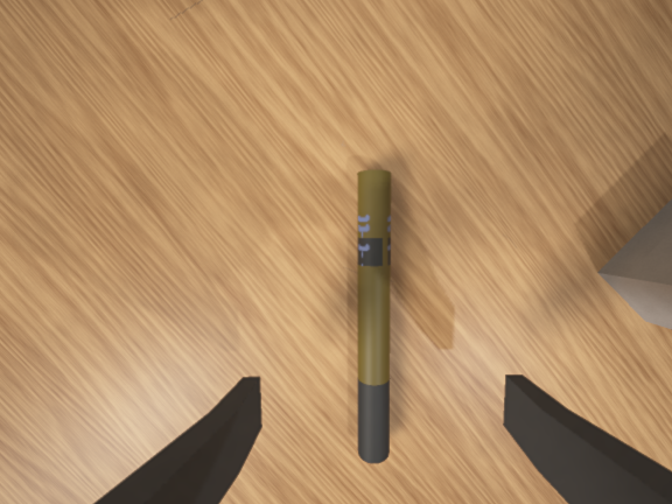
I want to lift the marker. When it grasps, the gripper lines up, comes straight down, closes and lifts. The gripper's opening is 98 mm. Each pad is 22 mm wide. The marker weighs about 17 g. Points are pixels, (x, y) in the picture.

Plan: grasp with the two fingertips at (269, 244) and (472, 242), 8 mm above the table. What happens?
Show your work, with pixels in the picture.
Way in: clear.
The fingers overlap it by 8 mm from their tips.
Width at the pads: 15 mm
Once gripped, the pads press on it head-on.
Weight: about 17 g
Center of mass: (373, 319), 38 mm horizontally from the middle of where it's gripped
The pads can hold that.
Answer: It's held firmly, and lifts cleanly.
